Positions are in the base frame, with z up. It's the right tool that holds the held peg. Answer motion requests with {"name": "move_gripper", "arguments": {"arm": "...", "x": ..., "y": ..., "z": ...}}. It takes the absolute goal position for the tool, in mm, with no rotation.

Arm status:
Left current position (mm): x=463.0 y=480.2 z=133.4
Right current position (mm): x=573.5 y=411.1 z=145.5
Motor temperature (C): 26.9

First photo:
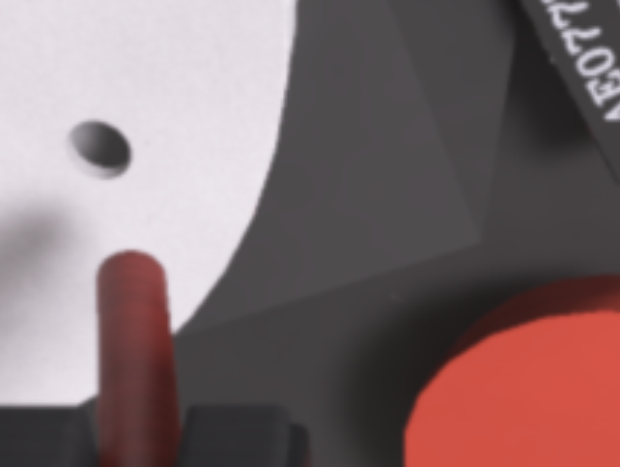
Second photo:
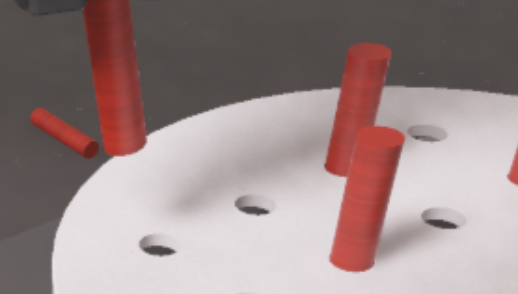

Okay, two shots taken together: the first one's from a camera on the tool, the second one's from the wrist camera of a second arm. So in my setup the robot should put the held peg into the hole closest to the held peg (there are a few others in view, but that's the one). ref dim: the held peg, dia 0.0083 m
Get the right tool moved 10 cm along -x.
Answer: {"name": "move_gripper", "arguments": {"arm": "right", "x": 473.5, "y": 411.1, "z": 145.5}}
